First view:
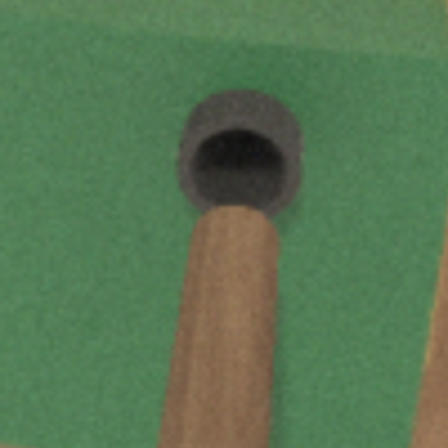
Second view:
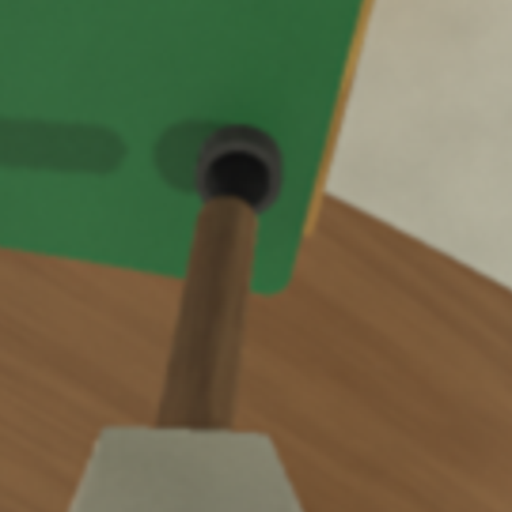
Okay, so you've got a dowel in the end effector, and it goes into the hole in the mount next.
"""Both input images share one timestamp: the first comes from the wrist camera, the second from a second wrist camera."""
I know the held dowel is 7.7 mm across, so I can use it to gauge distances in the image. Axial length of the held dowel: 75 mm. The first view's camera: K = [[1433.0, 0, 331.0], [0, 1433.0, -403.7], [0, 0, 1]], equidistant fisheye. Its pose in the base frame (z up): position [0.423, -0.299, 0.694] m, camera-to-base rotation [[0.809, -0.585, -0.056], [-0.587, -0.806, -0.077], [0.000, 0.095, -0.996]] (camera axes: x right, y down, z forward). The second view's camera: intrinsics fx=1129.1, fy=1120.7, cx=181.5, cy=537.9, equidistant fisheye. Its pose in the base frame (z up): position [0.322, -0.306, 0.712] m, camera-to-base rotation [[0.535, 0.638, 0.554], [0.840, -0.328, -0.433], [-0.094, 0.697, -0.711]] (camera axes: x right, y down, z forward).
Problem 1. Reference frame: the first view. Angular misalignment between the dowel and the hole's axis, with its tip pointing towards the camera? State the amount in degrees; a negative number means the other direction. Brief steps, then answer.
If it were straight, the dowel would be seen about 31° from end-on
It's seen about 32° from end-on
Its rear end leans 32 - 31 = 1° away from the camera, so its tip points towards the camera
So: 1

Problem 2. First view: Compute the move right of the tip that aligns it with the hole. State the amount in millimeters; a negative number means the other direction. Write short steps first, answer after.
Tip at [235, 236], hole at [239, 171]
Gap along the axis ≈ 11.1 mm
Pushed straight in, it lands at [242, 177]
Its miss has a component of 4.6 px right
Scale that way ≈ 10.59 px/mm
Offset = 4.6 / 10.59 = 0.4 mm
So: -0.4

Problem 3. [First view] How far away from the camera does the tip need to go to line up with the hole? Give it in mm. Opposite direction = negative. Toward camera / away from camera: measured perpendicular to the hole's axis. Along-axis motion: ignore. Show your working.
The first view: tip at [235, 236], hole at [239, 171]
The second view: tip at [227, 219], hole at [238, 180]
Let g be the gap along the axis, d the offset away from the first view's camera, and s the offset to the right in the first view
s ≈ 0.4 mm
In the first view it looks 5.9 mm out along the axis: 0.48 g + 0.88 d = 5.9
In the second view it looks -0.7 mm across the axis (right is positive): -0.99 d - 0.11 s = -0.7
Solving: g = 11.1 mm, d = 0.7 mm
So: -0.7
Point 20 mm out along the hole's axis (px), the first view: [224, 283]
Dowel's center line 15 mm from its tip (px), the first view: [225, 333]
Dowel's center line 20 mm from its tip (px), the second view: [214, 301]
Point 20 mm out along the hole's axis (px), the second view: [229, 251]
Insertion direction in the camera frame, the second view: [0.09, -0.70, 0.71]
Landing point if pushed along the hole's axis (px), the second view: [232, 182]
